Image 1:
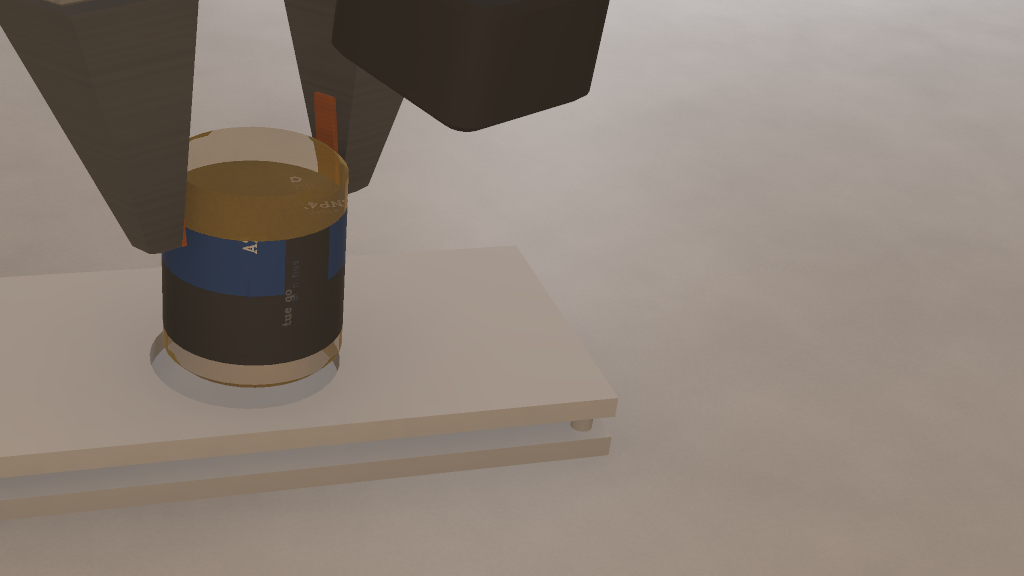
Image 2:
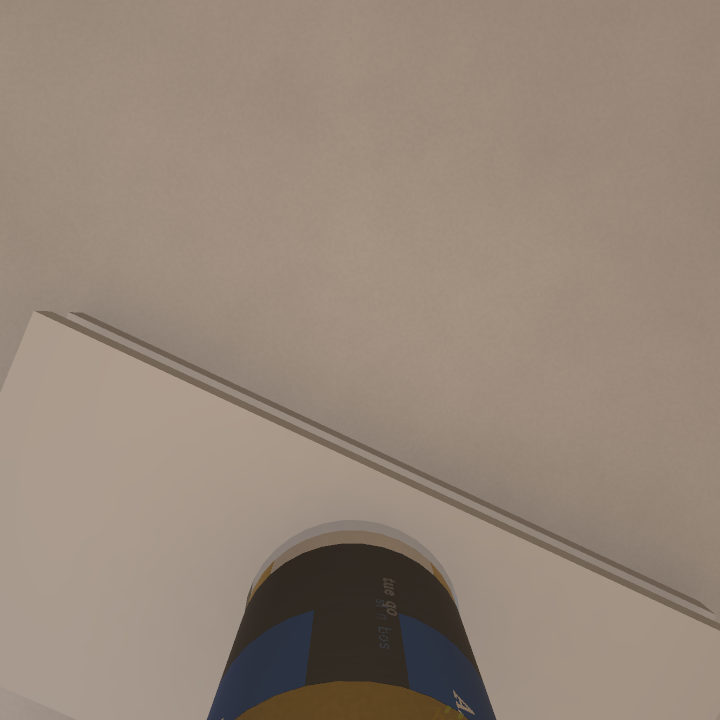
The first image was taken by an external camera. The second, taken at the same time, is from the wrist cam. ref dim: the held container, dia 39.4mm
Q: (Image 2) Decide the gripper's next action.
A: Move the held container 2.6 mm farther from the camera. Then slide it straight in.

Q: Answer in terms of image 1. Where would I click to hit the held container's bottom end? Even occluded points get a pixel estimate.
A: [253, 345]

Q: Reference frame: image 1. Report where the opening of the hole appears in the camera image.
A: [245, 355]

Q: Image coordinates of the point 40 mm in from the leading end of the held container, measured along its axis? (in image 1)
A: [255, 183]

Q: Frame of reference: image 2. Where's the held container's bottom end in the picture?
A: [351, 624]

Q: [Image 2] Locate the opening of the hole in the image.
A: [352, 624]

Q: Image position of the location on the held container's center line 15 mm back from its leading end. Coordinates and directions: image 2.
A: [351, 688]

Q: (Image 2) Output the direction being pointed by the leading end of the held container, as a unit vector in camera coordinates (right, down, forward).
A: [0.00, -0.13, 0.99]

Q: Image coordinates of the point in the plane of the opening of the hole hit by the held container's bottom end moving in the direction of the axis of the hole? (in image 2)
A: [351, 611]

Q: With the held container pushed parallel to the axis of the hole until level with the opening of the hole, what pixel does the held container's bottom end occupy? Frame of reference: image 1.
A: [252, 360]

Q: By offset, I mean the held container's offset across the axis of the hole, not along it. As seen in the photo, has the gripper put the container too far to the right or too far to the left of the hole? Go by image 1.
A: It has put it too far to the right.

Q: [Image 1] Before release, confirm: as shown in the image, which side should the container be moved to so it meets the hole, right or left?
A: Left

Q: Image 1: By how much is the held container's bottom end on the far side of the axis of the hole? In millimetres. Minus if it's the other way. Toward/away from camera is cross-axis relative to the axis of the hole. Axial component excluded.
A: -2.0

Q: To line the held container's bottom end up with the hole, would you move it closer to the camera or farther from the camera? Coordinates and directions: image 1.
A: farther

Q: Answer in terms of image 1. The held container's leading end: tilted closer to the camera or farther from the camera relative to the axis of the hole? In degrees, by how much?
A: closer, 1°
